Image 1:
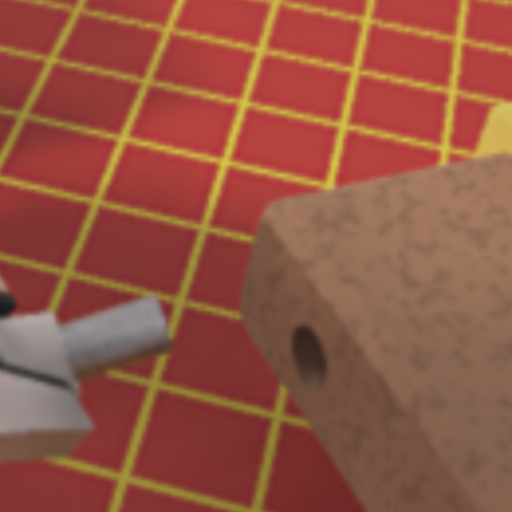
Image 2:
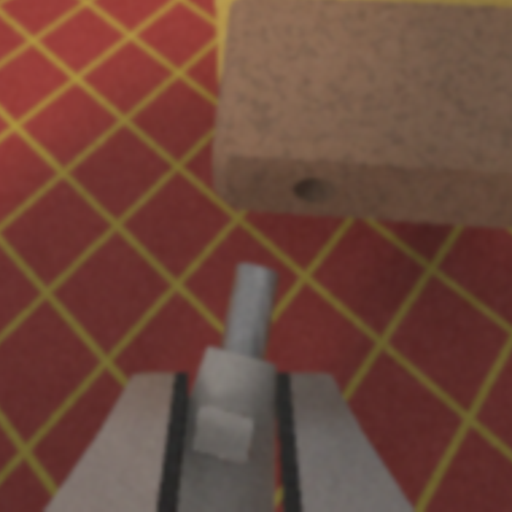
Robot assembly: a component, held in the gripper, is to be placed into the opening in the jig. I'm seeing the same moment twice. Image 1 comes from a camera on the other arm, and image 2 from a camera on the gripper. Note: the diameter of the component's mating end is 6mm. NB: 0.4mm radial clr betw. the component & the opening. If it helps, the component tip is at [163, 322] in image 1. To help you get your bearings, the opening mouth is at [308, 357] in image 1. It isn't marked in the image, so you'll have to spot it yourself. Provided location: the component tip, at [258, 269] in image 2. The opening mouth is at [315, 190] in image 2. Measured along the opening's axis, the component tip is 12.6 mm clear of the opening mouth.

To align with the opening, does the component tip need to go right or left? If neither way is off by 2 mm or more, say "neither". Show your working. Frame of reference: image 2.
Tip at [258, 269], opening at [315, 190]
Gap along the axis ≈ 12.6 mm
Pushed straight in, it lands at [263, 183]
Its miss has a component of 52.4 px left
Scale that way ≈ 6.69 px/mm
Offset = 52.4 / 6.69 = 7.8 mm
So: right

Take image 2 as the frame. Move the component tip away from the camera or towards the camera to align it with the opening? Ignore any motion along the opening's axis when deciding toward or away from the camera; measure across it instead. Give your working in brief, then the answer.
Image 2: tip at [258, 269], opening at [315, 190]
Image 1: tip at [163, 322], opening at [308, 357]
Let g be the gap along the axis, d the offset away from image 2's camera, and s the offset to the right in image 2
s ≈ -7.8 mm
In image 2 it looks 10.2 mm out along the axis: 0.87 g + 0.5 d + 0.02 s = 10.2
In image 1 it looks -6.9 mm across the axis (down is positive): 0.63 d + 0.78 s = -6.9
Solving: g = 12.6 mm, d = -1.3 mm
So: away

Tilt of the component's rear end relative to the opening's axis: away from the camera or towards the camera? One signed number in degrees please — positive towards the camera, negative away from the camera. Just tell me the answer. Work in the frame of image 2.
-18
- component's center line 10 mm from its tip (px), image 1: [69, 353]
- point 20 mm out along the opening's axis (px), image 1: [126, 403]
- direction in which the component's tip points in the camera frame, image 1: [0.95, -0.31, -0.03]
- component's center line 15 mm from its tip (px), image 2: [233, 400]
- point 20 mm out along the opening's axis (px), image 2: [315, 336]
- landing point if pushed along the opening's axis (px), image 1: [274, 296]
